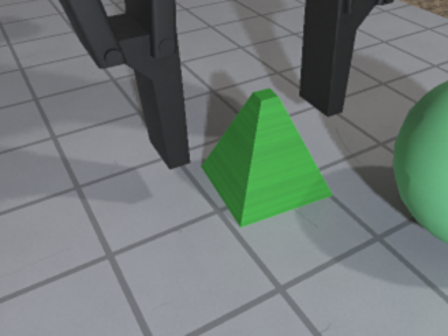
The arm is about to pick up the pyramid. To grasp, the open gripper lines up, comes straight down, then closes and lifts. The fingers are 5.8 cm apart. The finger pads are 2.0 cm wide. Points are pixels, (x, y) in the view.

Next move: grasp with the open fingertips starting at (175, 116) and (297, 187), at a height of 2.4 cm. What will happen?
It slips out as the fingers close.
